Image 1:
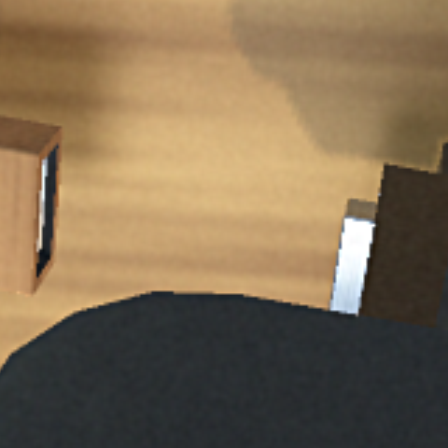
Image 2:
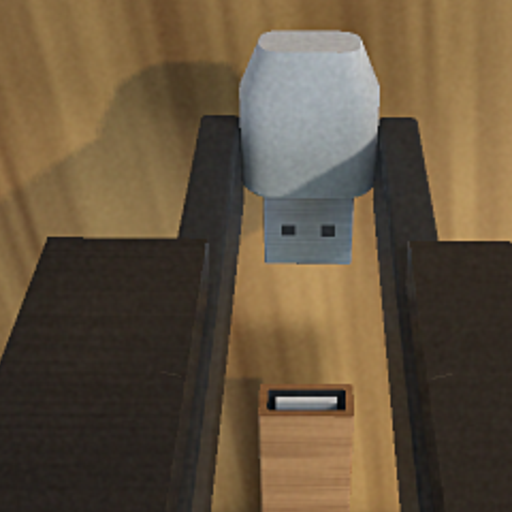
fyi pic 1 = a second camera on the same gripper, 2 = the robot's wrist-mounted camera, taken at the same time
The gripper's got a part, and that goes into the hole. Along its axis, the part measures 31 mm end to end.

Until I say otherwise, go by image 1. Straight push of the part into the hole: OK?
Yes. It's lined up and straight, so push it straight in.

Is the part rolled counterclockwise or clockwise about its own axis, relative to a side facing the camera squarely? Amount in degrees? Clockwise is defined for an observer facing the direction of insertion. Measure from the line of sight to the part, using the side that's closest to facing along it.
27° counterclockwise

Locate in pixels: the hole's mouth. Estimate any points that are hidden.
(47, 211)

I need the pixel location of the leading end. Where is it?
(336, 262)

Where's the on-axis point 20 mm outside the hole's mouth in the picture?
(256, 248)

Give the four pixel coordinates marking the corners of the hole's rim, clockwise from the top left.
(58, 142), (51, 257), (36, 279), (42, 161)

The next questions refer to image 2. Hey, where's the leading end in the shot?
(308, 255)

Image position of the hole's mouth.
(306, 399)

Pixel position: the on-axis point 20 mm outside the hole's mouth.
(307, 298)

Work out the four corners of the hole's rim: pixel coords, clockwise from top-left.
(267, 389), (345, 389), (346, 410), (266, 410)

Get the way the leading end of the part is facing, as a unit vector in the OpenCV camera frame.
[-0.02, 0.79, 0.61]

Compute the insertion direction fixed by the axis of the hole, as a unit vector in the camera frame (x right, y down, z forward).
[-0.01, 0.79, 0.61]

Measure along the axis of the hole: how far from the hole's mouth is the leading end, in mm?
27.7 mm

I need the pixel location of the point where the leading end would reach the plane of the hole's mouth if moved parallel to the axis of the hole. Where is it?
(306, 400)

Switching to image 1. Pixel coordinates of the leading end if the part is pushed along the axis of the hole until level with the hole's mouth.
(47, 211)

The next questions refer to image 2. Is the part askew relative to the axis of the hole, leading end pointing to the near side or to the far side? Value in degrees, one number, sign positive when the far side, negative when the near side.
0

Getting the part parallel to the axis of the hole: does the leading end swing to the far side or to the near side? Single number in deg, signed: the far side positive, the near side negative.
0
